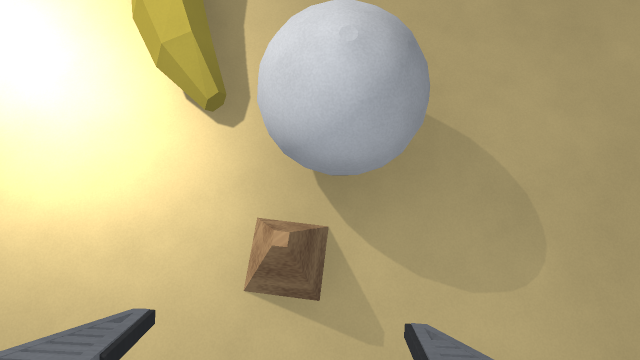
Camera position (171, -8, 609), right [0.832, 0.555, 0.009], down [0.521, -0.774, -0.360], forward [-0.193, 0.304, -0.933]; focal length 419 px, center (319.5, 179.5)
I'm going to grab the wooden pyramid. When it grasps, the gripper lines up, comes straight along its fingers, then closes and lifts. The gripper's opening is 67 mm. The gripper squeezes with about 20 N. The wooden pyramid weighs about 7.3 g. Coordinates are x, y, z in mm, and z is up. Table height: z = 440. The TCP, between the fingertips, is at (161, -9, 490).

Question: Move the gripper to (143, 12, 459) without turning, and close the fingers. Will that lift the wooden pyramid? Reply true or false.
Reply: true

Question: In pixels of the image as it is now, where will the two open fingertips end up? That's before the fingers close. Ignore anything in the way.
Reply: (189, 241) and (374, 251)

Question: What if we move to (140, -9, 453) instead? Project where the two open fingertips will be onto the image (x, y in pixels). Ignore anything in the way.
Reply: (148, 288) and (332, 298)

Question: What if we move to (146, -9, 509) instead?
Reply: (79, 275) and (364, 290)
